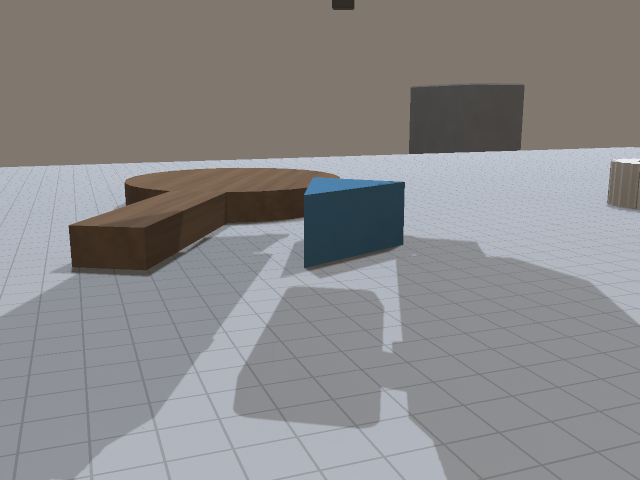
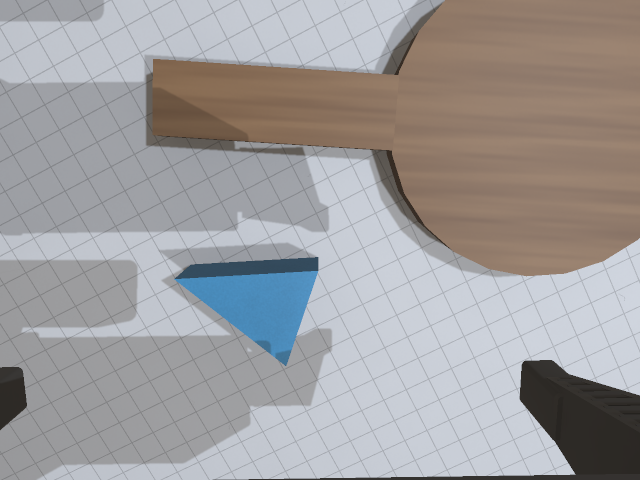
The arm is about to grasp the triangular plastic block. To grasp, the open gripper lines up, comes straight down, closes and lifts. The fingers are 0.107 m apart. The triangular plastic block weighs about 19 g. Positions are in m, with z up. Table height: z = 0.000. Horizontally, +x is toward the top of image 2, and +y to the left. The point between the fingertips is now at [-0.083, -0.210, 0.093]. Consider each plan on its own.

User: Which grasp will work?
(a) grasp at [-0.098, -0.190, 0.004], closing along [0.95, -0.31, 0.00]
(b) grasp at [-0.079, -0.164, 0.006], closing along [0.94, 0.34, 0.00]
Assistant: (a)

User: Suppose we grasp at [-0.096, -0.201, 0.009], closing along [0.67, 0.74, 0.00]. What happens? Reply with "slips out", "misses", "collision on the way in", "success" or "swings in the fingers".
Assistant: success

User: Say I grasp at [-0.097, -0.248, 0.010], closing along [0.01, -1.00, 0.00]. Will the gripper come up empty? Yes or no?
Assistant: Yes

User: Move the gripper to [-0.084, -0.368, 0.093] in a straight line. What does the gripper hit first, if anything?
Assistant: Nothing
